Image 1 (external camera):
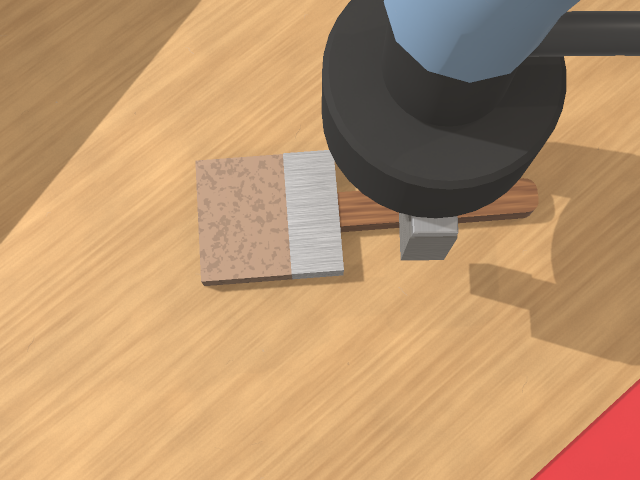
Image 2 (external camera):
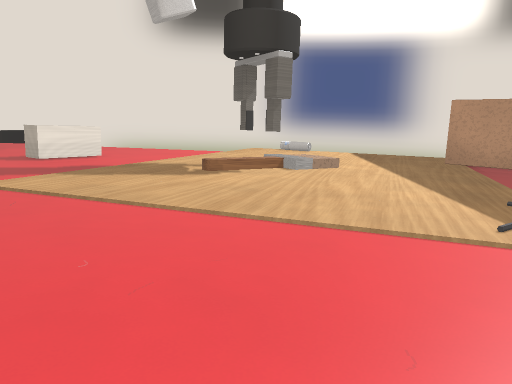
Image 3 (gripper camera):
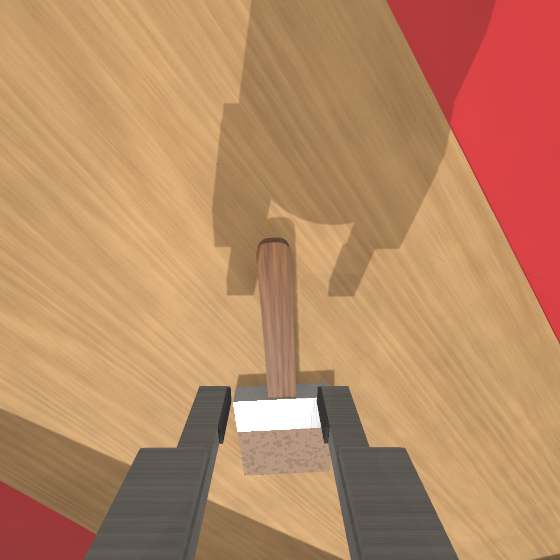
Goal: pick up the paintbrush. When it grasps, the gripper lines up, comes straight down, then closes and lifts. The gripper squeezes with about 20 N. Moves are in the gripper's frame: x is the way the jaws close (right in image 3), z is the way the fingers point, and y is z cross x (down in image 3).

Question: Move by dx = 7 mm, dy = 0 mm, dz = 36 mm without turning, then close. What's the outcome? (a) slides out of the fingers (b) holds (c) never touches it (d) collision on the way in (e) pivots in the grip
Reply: b

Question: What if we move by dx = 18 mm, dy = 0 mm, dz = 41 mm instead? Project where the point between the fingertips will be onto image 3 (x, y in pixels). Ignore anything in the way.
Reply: (302, 345)

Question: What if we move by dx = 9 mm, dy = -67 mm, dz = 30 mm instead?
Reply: (292, 246)
